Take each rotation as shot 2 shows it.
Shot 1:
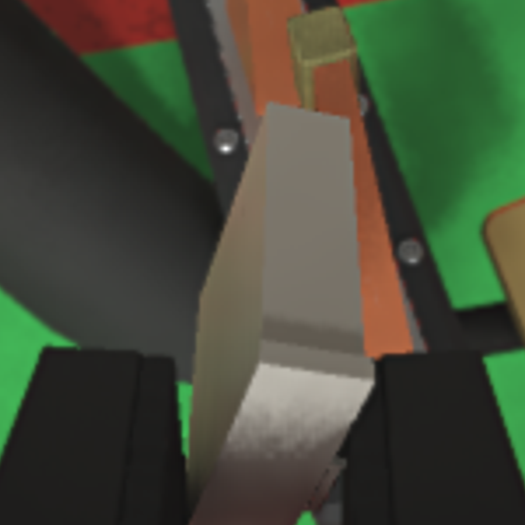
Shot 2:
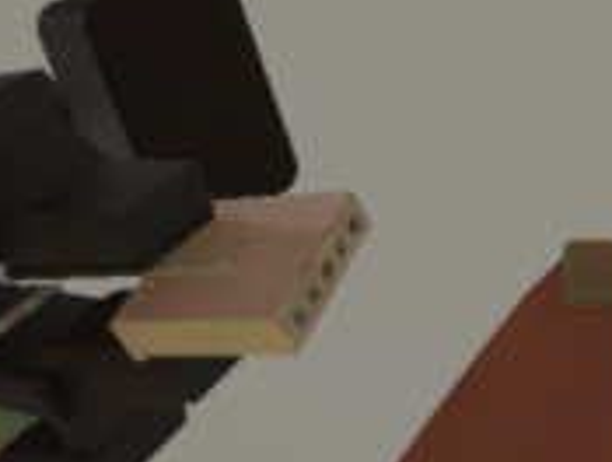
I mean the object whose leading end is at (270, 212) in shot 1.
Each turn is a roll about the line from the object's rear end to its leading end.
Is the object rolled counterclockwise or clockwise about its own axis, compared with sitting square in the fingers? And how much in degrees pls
15° counterclockwise
